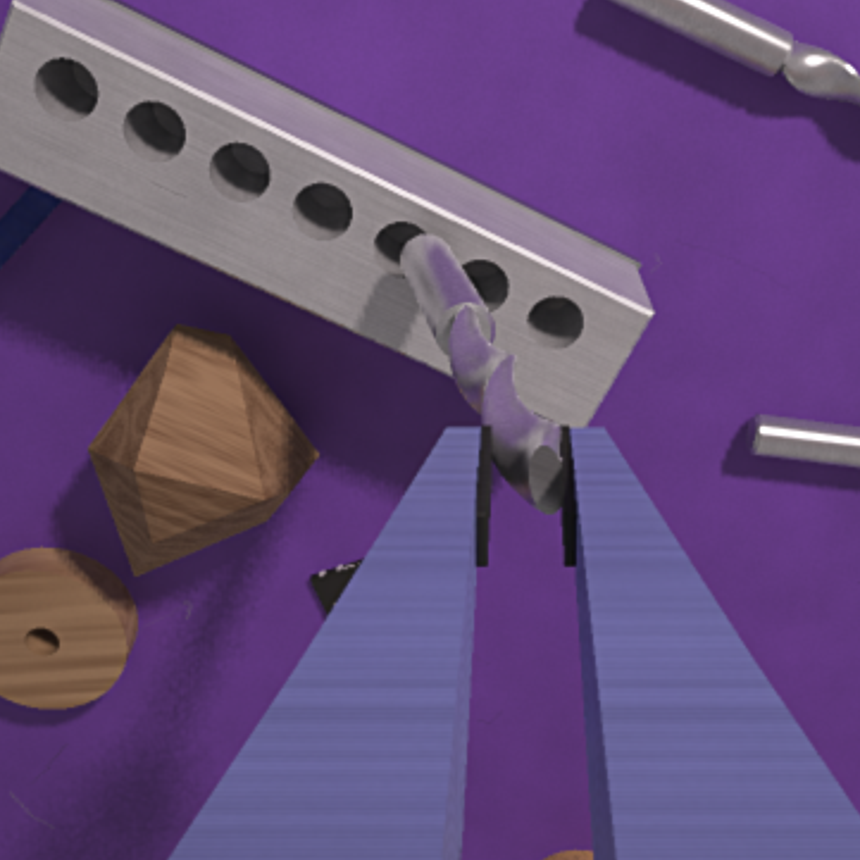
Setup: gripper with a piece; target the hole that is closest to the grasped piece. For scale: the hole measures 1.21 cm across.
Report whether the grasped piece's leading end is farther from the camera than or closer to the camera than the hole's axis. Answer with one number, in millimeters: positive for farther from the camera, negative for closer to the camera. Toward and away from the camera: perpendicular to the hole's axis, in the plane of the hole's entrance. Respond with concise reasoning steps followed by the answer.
Leading end at (425, 257), hole at (402, 250)
Gap along the axis ≈ 7.0 mm
Pushed straight in, it lands at (426, 247)
Its miss has a component of 6.5 px closer to the camera
Scale that way ≈ 4.69 px/mm
Offset = 6.5 / 4.69 = 1.4 mm
Answer: -1.4
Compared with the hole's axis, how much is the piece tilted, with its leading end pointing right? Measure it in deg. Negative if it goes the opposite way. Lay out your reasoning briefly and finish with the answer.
Leading end at (425, 257)
50 mm back along its center line: (475, 349)
If it were straight, that would be at (413, 353)
The difference has a component of 60.4 px right
At about 6.24 px/mm, that's 60.4 / 6.24 = 9.7 mm
Its back end leans asin(9.7 / 50) = 11° that way, so its leading end points left
Answer: -11
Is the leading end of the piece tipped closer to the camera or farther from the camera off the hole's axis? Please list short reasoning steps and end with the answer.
Leading end at (425, 257)
50 mm back along its center line: (475, 349)
If it were straight, that would be at (413, 353)
The difference has a component of 11.3 px closer to the camera
At about 5.77 px/mm, that's 11.3 / 5.77 = 2.0 mm
Its back end leans asin(2.0 / 50) = 2° that way, so its leading end points farther from the camera
Answer: farther
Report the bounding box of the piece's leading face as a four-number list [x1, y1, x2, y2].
[404, 237, 445, 277]
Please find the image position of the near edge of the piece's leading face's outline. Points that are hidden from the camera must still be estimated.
(428, 238)
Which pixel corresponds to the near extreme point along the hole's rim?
(406, 221)
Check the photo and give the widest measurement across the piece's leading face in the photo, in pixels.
41 px
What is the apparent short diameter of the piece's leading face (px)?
39 px
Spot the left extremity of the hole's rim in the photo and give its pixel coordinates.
(373, 245)
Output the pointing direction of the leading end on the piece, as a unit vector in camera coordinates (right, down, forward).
[-0.23, -0.38, 0.89]
